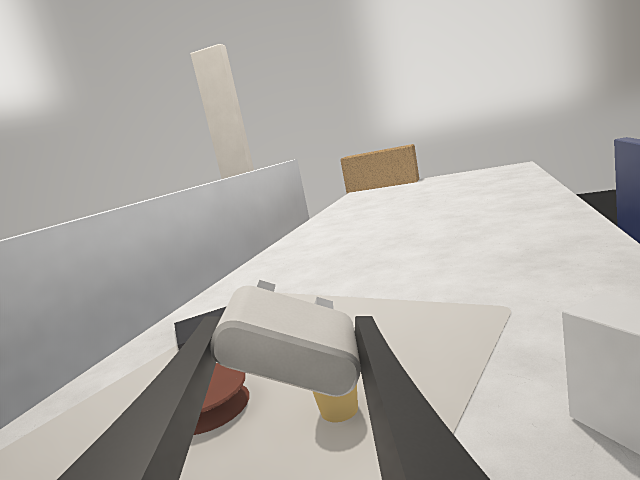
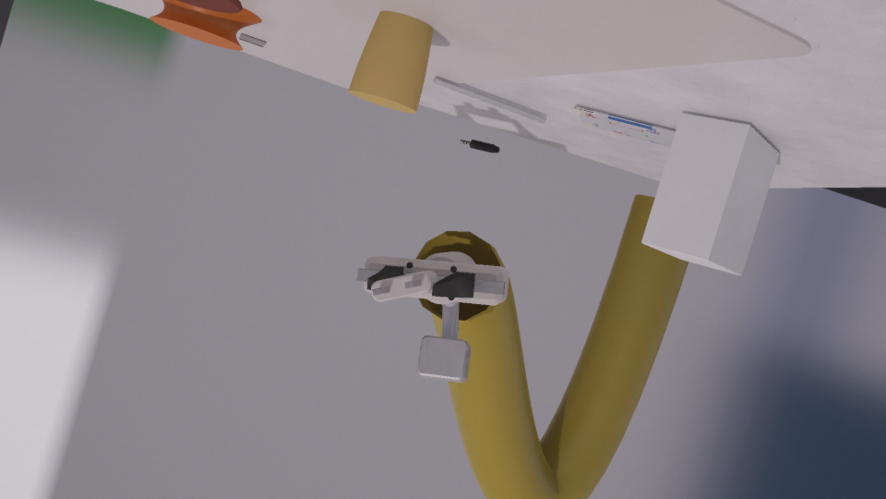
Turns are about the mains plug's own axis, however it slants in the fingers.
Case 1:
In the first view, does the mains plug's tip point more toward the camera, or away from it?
away
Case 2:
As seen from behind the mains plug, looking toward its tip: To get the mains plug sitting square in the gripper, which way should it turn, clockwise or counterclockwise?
counterclockwise
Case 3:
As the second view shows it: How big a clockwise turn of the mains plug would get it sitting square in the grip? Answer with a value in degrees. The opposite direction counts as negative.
16.9
